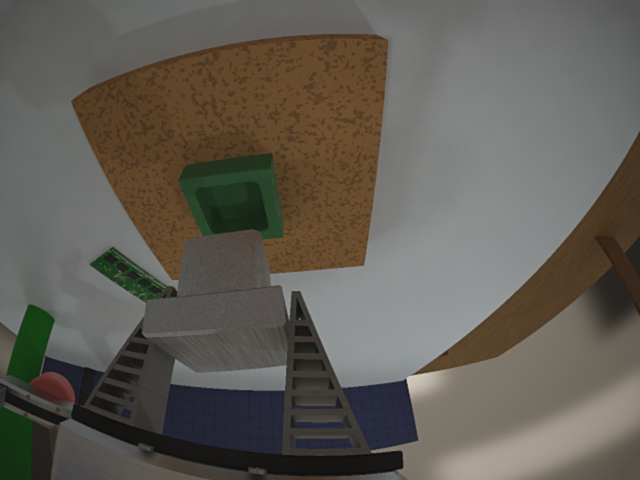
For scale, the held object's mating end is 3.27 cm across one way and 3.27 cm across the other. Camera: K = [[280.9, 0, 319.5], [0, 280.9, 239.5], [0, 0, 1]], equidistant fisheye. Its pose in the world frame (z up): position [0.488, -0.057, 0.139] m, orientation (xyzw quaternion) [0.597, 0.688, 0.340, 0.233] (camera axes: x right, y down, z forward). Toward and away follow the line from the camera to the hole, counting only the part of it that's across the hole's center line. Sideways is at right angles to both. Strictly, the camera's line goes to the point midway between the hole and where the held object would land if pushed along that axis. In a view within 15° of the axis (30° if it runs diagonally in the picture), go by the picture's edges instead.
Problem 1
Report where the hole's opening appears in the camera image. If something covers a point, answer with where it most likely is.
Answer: [232, 210]

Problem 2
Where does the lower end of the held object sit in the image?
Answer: [229, 258]

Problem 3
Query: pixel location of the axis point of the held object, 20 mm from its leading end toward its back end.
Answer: [228, 298]

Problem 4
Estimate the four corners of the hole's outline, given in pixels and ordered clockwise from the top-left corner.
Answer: [192, 189], [258, 181], [269, 230], [212, 235]

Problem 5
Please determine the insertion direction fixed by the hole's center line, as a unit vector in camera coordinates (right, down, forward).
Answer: [-0.08, -0.75, 0.66]

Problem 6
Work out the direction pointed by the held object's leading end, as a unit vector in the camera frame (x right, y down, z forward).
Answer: [-0.17, -0.76, 0.63]

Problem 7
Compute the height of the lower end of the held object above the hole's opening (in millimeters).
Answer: 30.7

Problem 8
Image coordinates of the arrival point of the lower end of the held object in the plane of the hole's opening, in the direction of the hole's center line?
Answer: [237, 210]

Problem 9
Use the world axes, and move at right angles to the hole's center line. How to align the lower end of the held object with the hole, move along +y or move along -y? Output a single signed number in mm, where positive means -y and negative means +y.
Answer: 2.3

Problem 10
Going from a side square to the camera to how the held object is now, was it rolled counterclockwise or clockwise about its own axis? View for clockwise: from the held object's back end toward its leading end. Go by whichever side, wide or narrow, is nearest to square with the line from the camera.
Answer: Counterclockwise

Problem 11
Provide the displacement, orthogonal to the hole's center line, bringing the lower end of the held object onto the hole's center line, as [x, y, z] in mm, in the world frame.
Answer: [0.3, -2.3, 0.0]

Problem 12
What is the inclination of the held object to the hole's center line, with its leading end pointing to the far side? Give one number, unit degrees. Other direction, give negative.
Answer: 0

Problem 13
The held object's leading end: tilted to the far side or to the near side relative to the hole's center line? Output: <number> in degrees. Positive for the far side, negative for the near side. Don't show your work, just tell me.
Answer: 0

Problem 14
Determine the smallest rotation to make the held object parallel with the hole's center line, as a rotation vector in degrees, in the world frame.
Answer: [5, -1, 0]

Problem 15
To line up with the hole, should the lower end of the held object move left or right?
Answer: Left

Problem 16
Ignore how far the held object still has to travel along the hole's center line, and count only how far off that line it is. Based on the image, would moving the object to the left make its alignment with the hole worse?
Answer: No

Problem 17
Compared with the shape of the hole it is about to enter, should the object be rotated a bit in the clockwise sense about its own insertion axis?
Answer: No

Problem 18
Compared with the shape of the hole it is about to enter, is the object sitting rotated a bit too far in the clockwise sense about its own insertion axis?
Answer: Yes

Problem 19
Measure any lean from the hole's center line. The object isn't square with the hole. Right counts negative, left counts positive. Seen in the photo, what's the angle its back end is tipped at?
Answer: -5°

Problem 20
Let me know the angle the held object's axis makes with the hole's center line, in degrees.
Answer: 5
